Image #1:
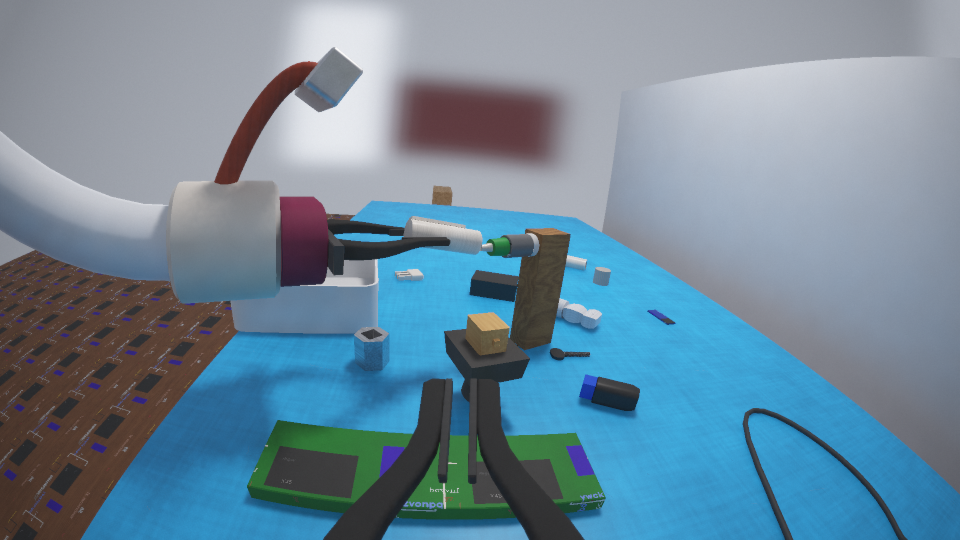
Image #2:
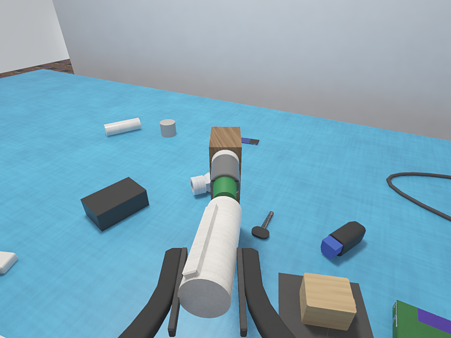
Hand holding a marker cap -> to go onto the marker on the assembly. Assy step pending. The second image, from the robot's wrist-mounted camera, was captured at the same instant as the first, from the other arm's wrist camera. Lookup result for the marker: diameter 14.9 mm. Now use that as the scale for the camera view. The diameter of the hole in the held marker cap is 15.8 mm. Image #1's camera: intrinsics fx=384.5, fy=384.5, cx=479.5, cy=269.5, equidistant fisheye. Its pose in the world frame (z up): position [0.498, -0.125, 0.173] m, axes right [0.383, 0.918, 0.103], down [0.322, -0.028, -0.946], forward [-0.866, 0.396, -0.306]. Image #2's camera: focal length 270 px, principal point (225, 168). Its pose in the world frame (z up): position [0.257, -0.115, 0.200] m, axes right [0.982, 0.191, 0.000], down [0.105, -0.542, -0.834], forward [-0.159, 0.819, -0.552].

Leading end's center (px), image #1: (476, 242)
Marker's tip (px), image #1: (480, 248)
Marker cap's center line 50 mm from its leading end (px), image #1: (415, 233)
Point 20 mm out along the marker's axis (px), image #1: (458, 249)
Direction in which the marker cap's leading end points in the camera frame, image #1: [0.86, 0.11, 0.50]
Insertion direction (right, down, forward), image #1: [0.83, -0.09, 0.55]
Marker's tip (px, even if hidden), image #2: (224, 211)
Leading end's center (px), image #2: (224, 211)
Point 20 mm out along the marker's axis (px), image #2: (224, 239)
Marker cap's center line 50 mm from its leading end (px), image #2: (207, 286)
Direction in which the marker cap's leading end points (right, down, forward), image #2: [0.12, -0.40, 0.91]
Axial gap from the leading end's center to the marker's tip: 4.5 mm
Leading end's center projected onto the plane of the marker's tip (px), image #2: (224, 205)
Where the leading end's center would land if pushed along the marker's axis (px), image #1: (481, 242)

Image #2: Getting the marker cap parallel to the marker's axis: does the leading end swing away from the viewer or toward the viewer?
Toward

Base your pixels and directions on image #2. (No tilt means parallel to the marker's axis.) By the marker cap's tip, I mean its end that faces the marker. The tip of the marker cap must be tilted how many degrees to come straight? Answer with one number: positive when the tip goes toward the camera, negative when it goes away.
+9°

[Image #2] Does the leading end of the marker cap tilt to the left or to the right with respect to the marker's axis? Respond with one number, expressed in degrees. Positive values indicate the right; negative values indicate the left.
7

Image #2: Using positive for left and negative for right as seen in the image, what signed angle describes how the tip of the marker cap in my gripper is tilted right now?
-7°

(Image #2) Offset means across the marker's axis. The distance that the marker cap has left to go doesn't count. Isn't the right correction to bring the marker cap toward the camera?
No

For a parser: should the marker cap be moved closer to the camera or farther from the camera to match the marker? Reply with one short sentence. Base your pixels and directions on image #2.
It should be moved farther from the camera.

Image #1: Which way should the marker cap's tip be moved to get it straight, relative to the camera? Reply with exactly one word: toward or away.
away

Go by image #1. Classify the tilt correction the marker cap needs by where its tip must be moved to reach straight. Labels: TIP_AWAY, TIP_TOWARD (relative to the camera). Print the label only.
TIP_AWAY
